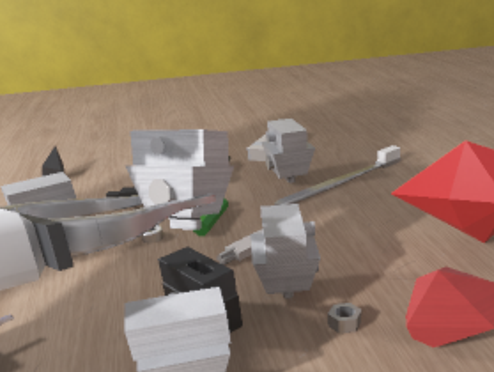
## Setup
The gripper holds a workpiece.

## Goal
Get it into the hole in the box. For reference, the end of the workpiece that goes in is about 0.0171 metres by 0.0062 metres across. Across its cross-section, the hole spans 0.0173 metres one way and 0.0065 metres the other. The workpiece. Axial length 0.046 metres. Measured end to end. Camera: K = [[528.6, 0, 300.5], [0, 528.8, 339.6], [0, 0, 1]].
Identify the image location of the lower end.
[185, 228]
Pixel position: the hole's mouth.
[200, 266]
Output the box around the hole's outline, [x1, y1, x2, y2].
[187, 260, 212, 273]
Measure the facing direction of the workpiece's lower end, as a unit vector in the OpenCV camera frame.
[0.00, 0.95, 0.33]
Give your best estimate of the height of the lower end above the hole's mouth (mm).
17.5 mm
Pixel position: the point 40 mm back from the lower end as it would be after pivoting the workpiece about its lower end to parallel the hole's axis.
[170, 148]
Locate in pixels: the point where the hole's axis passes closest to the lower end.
[194, 235]
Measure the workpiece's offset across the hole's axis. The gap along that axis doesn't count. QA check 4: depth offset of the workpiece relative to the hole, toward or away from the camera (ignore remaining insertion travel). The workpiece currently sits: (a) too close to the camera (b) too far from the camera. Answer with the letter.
b
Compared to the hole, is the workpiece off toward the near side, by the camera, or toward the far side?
Toward the far side, 10.2 mm.
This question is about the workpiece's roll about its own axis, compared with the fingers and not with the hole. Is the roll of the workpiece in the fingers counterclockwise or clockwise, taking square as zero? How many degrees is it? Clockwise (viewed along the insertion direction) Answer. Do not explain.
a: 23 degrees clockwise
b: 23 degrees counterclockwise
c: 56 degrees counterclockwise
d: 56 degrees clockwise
b
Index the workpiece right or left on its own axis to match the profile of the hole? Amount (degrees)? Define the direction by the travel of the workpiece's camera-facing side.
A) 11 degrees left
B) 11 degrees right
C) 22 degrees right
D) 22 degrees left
D
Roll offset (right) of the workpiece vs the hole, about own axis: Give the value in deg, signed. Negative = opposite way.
22
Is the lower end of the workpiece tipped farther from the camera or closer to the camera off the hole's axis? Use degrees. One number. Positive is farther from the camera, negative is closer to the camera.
-17
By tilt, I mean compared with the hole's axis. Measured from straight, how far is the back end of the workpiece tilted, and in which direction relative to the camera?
17°, away from the camera
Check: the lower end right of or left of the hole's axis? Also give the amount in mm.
Left, 3.7 mm
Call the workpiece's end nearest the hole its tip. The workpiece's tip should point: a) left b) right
b
